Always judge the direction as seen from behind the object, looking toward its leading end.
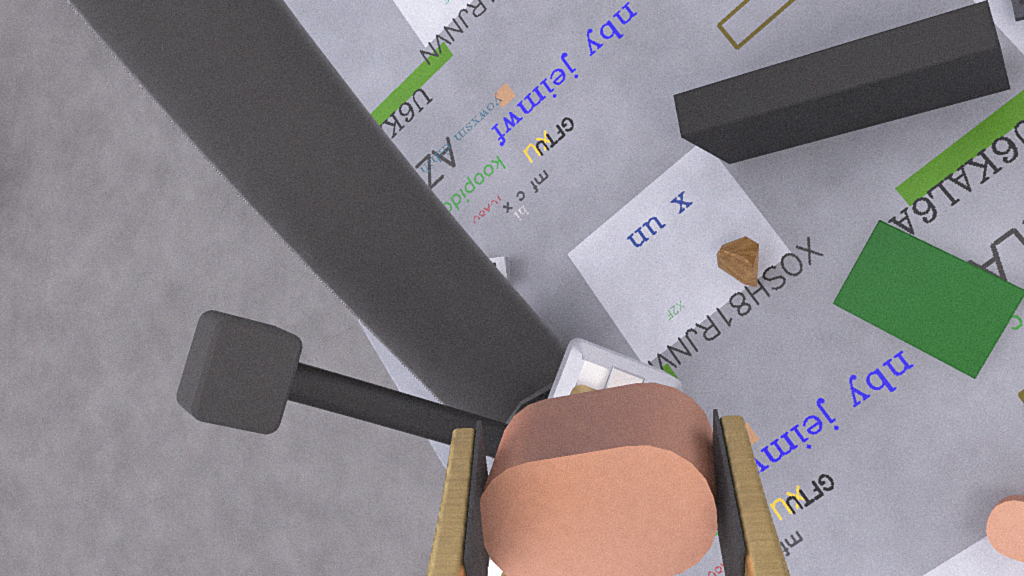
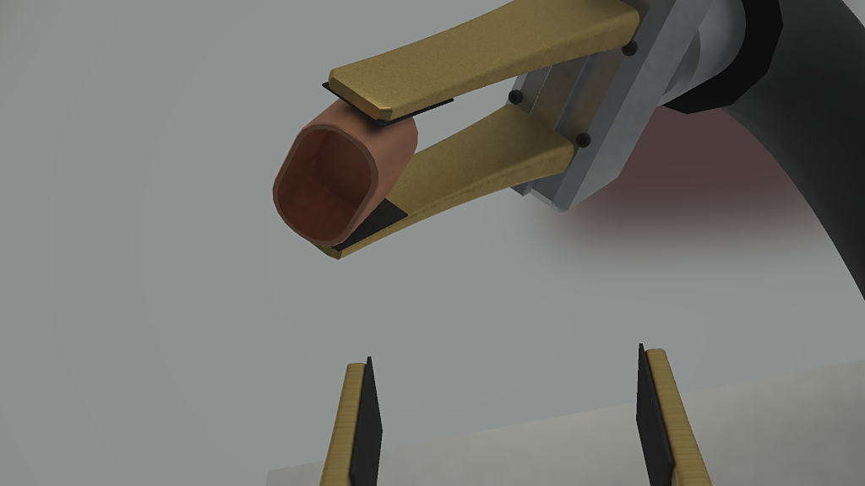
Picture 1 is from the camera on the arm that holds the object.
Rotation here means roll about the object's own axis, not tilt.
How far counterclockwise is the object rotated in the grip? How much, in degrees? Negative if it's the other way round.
10.7
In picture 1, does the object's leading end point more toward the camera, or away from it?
away
